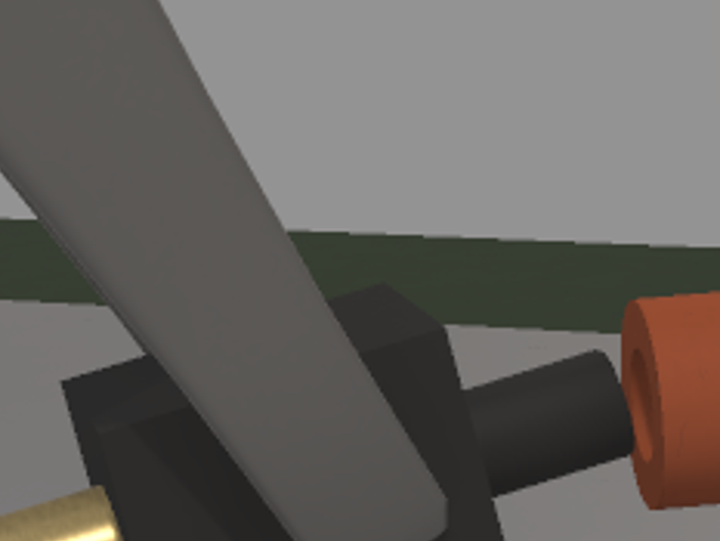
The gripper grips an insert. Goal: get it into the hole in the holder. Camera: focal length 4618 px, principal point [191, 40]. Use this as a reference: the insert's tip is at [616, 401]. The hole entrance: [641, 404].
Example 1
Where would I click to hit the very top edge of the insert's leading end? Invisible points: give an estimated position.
[599, 348]

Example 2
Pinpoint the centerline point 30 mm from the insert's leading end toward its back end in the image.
[213, 526]

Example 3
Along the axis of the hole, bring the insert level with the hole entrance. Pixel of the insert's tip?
[637, 399]

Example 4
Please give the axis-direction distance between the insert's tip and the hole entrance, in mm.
1.5 mm

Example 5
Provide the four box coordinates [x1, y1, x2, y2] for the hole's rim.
[630, 347, 653, 462]

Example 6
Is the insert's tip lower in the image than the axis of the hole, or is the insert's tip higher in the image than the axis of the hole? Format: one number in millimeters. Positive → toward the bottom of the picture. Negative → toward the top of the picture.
-0.4

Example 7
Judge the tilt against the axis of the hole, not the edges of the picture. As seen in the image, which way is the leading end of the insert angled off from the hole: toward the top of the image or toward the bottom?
top

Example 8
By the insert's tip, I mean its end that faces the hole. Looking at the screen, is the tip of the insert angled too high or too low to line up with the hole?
Too high

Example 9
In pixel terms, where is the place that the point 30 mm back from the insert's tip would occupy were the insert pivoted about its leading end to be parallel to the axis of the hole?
[195, 438]

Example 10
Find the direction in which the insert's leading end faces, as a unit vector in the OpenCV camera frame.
[0.95, -0.28, 0.12]

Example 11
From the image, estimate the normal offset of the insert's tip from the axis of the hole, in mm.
1.4 mm
